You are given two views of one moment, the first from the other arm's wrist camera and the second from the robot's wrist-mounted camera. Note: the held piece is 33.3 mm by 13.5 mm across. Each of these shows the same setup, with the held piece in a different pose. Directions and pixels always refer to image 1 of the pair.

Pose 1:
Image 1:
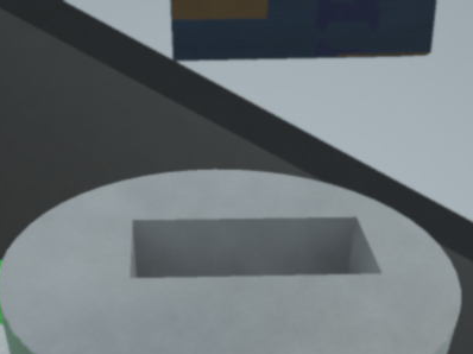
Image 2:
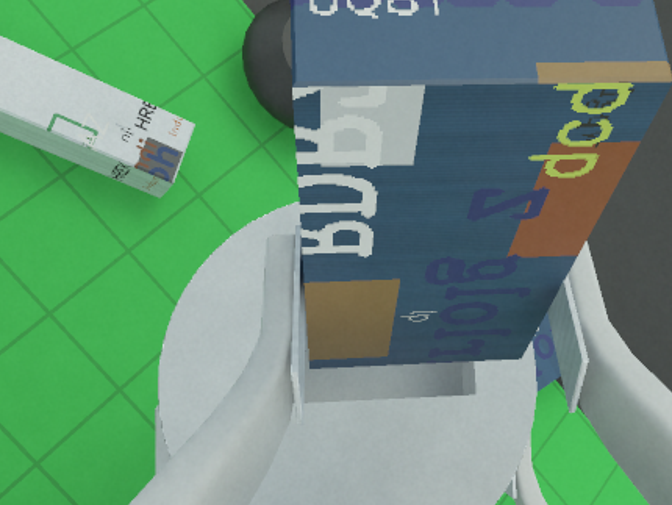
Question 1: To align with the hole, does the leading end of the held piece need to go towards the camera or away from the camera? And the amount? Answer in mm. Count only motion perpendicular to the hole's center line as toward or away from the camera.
2.4 mm towards
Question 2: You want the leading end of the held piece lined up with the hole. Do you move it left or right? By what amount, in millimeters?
4.4 mm left
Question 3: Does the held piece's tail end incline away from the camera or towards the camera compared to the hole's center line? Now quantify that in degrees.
16 degrees away
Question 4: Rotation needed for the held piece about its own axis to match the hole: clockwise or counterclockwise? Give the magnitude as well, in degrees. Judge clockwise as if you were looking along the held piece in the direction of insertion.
0 degrees
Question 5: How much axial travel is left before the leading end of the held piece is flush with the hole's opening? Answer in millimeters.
27.2 mm

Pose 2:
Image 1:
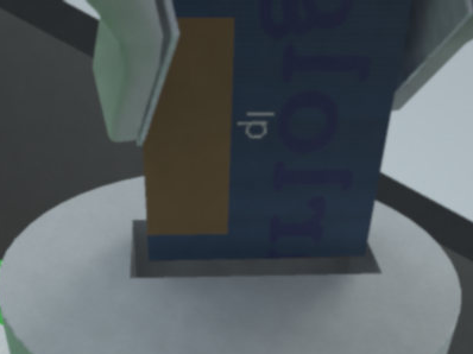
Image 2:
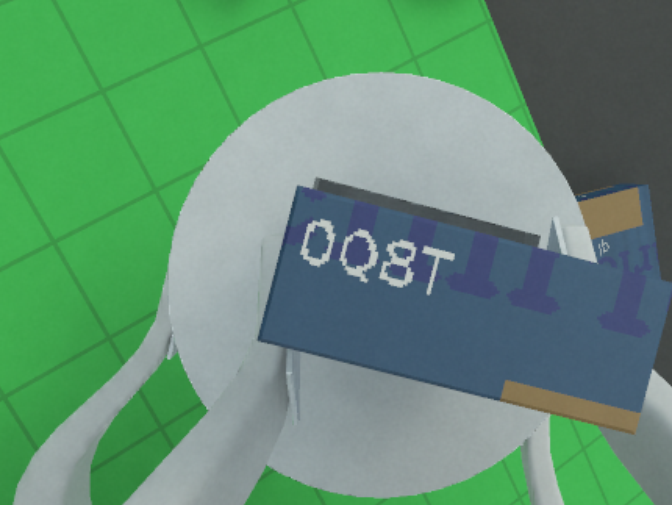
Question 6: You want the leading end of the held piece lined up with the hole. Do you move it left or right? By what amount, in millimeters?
0.2 mm left
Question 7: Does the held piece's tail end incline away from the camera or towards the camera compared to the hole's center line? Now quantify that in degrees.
0 degrees
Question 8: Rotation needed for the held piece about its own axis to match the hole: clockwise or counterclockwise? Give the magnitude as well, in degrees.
0 degrees
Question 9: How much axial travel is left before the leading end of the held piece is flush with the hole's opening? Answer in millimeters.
1.2 mm

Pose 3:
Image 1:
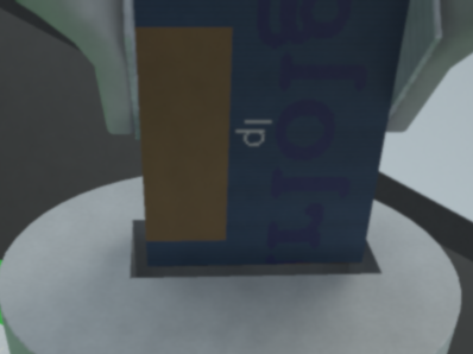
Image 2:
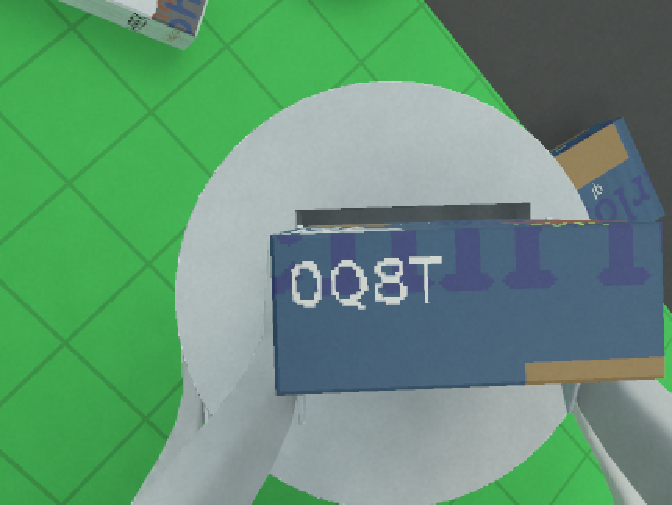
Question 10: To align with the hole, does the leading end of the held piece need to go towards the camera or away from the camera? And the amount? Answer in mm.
0.0 mm
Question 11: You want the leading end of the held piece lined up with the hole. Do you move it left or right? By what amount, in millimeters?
0.0 mm
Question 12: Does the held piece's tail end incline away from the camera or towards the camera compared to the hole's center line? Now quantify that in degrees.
0 degrees
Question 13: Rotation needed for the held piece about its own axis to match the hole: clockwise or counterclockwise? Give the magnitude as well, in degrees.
0 degrees
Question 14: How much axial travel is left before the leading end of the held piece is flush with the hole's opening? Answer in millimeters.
0.1 mm

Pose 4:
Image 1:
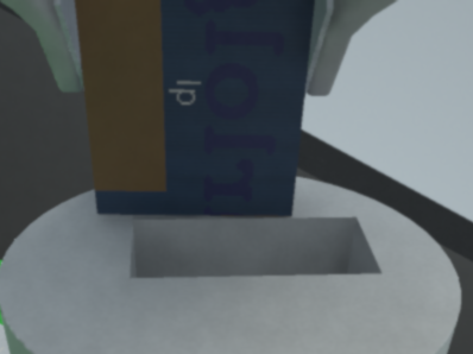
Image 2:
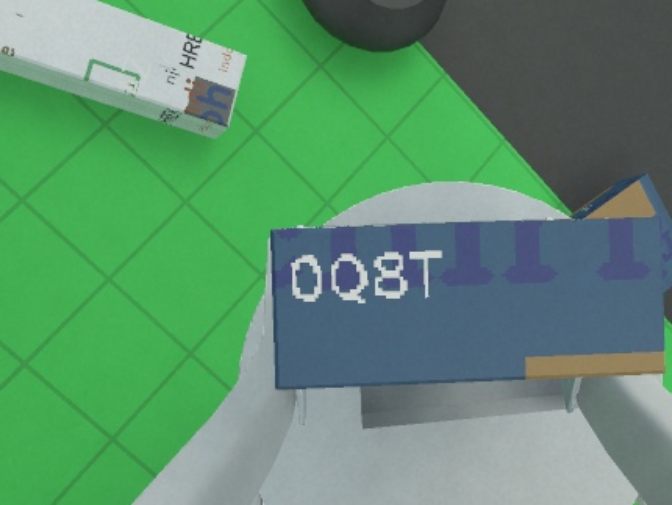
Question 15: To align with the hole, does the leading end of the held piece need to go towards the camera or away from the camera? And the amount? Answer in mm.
15.9 mm towards
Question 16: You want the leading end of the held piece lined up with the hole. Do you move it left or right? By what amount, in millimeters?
9.7 mm right
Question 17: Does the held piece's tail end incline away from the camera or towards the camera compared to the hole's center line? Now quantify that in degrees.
2 degrees towards
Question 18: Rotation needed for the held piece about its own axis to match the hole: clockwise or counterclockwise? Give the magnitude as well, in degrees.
3 degrees counterclockwise
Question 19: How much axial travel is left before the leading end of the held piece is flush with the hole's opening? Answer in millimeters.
0.4 mm

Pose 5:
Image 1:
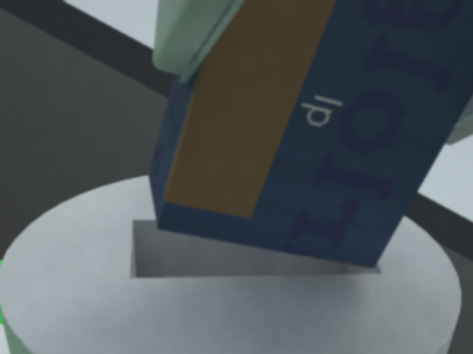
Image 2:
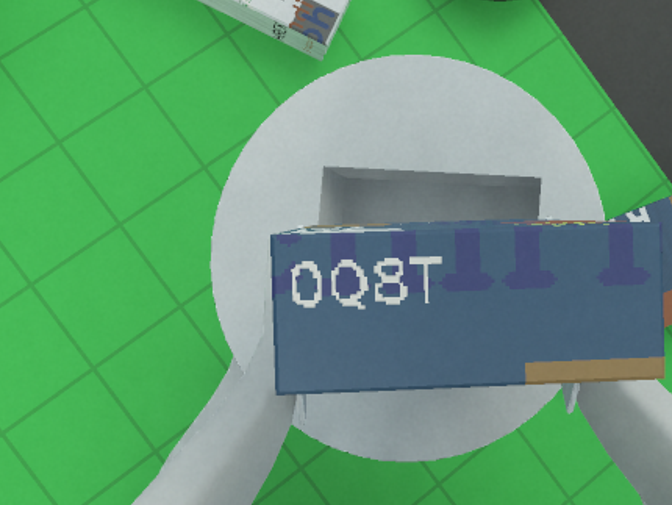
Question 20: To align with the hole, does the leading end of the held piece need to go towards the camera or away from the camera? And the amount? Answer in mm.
6.8 mm away
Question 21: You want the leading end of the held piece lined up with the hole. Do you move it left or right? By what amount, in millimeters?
1.4 mm left
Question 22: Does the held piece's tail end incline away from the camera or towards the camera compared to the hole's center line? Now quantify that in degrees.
3 degrees towards
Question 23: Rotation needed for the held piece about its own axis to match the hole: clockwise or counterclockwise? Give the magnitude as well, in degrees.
6 degrees clockwise
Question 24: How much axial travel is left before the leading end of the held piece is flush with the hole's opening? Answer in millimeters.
7.1 mm
